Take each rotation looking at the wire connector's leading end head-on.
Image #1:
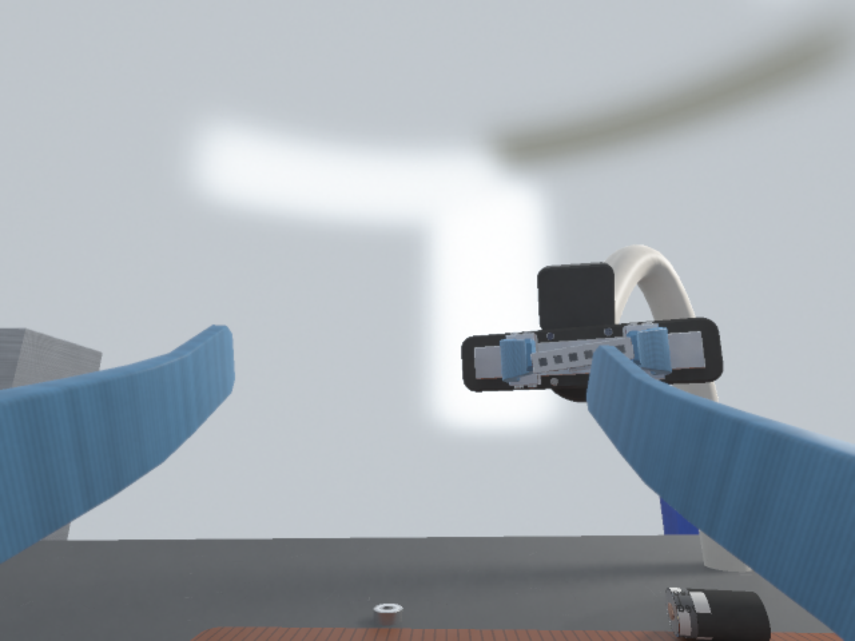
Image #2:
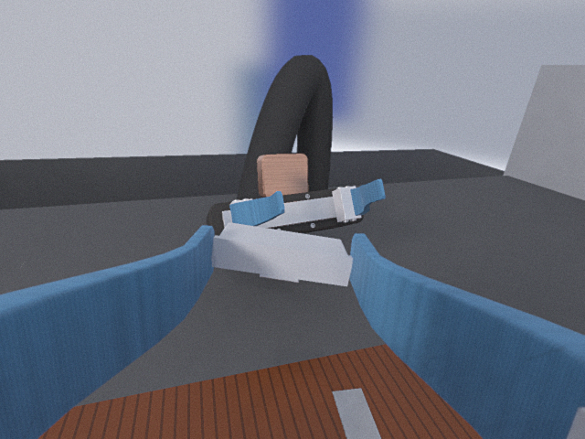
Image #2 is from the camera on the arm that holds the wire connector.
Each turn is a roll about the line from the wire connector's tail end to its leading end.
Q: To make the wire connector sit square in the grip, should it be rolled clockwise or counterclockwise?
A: clockwise

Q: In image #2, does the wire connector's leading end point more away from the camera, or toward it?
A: away
